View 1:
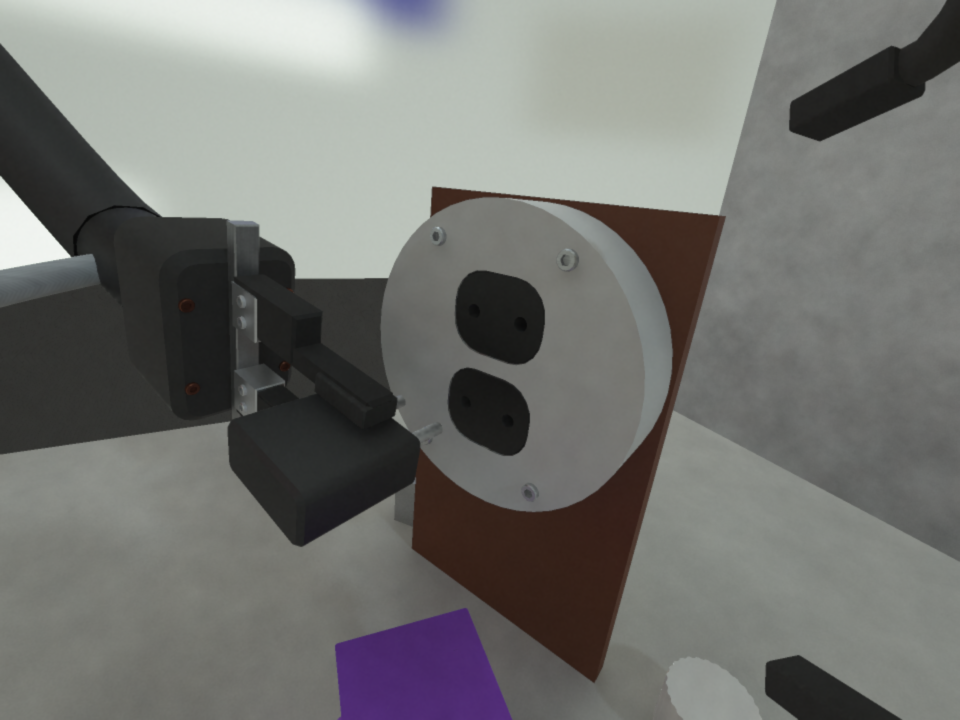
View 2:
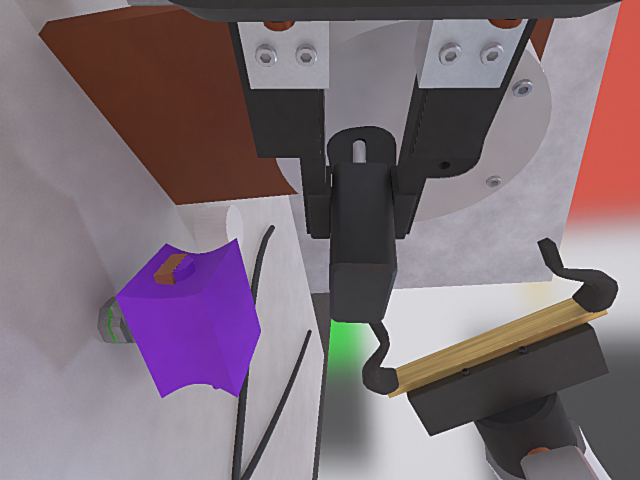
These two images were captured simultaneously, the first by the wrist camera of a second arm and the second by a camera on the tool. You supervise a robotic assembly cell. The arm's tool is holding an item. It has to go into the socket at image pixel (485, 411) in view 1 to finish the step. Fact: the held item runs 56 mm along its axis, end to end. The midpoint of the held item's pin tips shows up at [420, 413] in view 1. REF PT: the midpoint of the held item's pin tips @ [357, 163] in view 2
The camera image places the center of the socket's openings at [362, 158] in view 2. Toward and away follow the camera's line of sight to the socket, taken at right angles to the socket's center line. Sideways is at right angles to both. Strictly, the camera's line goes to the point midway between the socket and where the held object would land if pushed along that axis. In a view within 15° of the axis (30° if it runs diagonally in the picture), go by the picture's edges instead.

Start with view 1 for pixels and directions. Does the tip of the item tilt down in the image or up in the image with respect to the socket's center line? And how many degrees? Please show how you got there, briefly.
Tip at [420, 413]
50 mm back along its center line: [281, 472]
If it were straight, that would be at [285, 474]
The difference has a component of 2.9 px up in the image
At about 3.78 px/mm, that's 2.9 / 3.78 = 0.8 mm
Its tail end leans asin(0.8 / 50) = 1° that way, so its tip points down in the image
So: Down, 1°
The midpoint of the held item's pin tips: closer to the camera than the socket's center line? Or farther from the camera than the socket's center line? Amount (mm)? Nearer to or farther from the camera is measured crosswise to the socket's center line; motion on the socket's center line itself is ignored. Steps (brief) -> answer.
View 1: tip at [420, 413], socket at [485, 411]
View 2: tip at [357, 163], socket at [362, 158]
Let g be the gap along the axis, d the offset away from view 1's camera, and s the offset downward in view 1
s ≈ -9.5 mm
In view 1 it looks 20.7 mm out along the axis: 0.67 g + 0.74 d + 0.03 s = 20.7
In view 2 it looks 1.5 mm out along the axis: 0.73 g - 0.5 d + 0.47 s = 1.5
Solving: g = 17.0 mm, d = 12.9 mm
So: Farther, 12.9 mm
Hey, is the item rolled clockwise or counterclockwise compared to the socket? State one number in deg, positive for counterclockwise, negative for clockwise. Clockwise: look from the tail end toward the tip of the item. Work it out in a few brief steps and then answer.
Across its tip, its midline runs from [398, 397] to [443, 430]
Matched to the socket, that would run from [398, 401] to [444, 426]
So it's rolled about 8° clockwise
So: -8
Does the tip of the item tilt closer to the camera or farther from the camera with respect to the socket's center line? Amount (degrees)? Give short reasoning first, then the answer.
Tip at [420, 413]
50 mm back along its center line: [281, 472]
If it were straight, that would be at [285, 474]
The difference has a component of 3.1 px farther from the camera
At about 1.66 px/mm, that's 3.1 / 1.66 = 1.9 mm
Its tail end leans asin(1.9 / 50) = 2° that way, so its tip points closer to the camera
So: Closer, 2°
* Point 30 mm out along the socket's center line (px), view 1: [427, 442]
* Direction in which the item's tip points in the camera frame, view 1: [0.64, -0.22, 0.74]
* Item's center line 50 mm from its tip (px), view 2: [359, 282]
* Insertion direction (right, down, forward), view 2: [0.02, -0.85, 0.52]
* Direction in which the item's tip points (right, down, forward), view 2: [0.04, -0.83, 0.55]
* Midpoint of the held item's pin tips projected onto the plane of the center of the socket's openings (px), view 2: [356, 131]
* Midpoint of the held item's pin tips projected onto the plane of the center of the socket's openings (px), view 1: [452, 399]
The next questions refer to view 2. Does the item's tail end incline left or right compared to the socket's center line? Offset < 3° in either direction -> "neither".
neither
